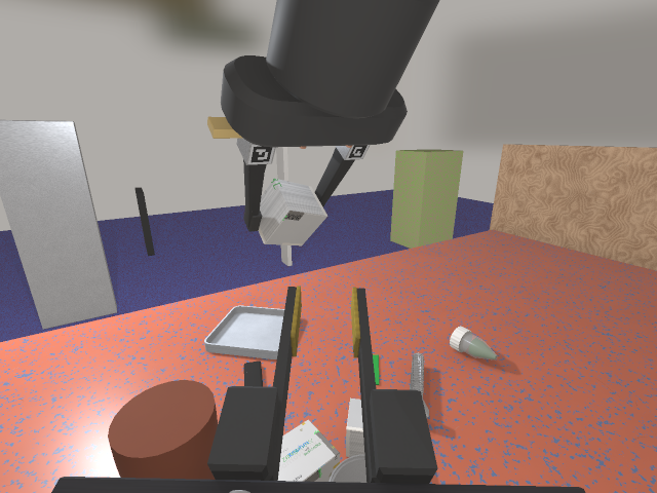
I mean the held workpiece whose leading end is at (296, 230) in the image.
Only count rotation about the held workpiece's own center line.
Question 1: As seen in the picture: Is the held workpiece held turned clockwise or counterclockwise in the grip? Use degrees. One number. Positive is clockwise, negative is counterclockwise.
19
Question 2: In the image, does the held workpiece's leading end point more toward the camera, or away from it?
toward
